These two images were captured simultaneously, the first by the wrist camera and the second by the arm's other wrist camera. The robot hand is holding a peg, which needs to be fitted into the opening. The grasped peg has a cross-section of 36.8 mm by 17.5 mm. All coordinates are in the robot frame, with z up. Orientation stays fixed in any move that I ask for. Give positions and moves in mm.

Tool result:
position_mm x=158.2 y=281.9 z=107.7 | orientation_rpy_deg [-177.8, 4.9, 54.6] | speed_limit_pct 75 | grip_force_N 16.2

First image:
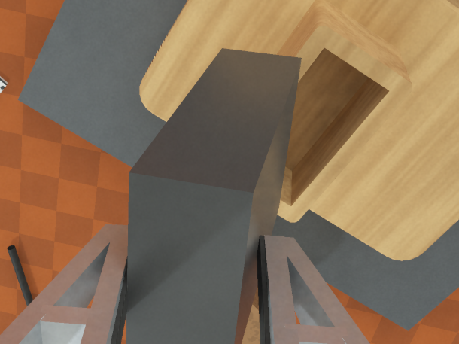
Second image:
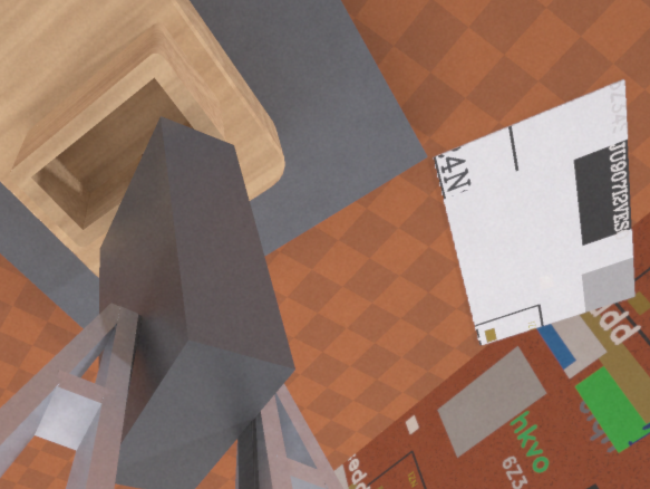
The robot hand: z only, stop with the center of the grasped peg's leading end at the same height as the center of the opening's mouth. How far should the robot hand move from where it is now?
x=0.0 y=0.0 z=-6.3
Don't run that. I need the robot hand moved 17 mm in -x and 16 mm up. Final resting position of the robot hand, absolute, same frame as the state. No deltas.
x=141.2 y=281.9 z=123.7
